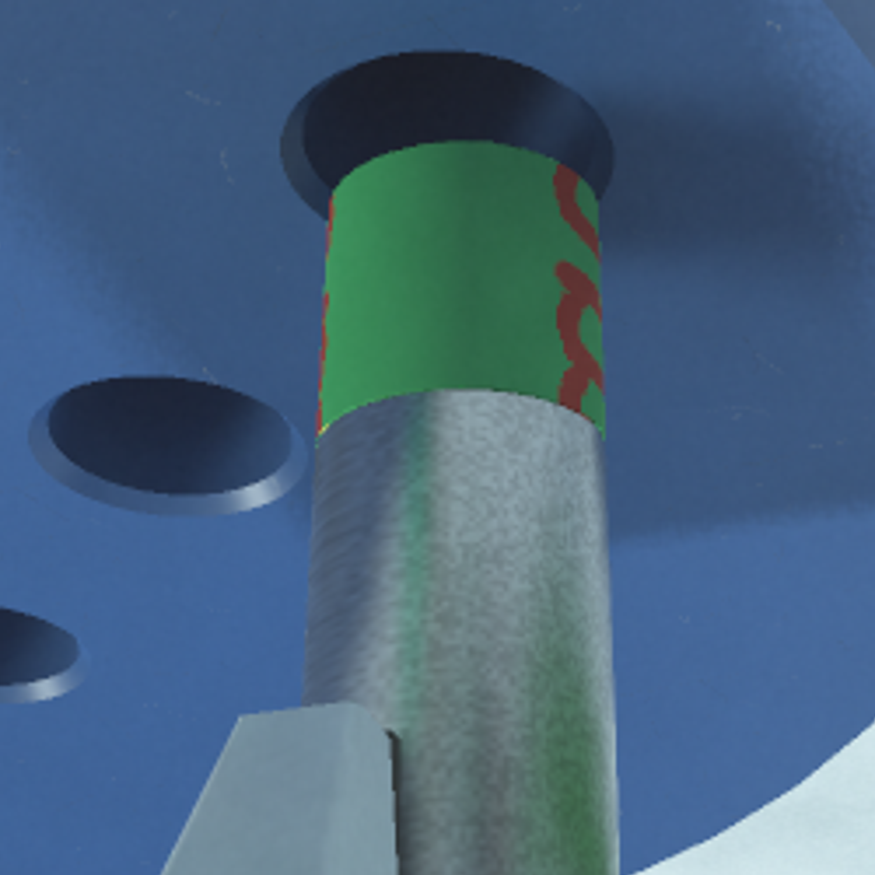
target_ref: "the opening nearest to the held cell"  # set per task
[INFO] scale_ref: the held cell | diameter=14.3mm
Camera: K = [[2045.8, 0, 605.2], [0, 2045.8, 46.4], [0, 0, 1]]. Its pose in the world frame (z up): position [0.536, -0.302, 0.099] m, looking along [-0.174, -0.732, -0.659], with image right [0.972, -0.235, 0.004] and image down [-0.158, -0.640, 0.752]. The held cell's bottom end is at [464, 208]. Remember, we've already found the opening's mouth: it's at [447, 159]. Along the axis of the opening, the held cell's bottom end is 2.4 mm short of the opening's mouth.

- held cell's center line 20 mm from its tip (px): [460, 570]
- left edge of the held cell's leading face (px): [329, 205]
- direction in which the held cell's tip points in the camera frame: [-0.03, -0.81, 0.58]
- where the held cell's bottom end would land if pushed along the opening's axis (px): [466, 172]

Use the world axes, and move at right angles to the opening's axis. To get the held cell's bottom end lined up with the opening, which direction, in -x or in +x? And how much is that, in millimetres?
1 mm -x

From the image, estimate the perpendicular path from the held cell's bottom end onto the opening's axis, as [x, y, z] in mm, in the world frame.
[-0.6, 1.3, 0.0]

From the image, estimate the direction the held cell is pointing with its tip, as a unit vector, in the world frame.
[0.00, 0.11, -0.99]

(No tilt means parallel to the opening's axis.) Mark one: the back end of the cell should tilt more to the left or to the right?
left

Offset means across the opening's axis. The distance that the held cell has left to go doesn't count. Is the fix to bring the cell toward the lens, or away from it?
Toward the lens, 1 mm.

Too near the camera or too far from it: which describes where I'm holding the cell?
Too far from it.

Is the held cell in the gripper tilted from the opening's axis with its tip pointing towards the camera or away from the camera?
towards

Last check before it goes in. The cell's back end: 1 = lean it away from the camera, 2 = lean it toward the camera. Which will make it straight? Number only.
2

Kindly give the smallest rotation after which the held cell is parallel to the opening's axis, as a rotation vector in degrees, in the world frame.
[-6, 0, 0]
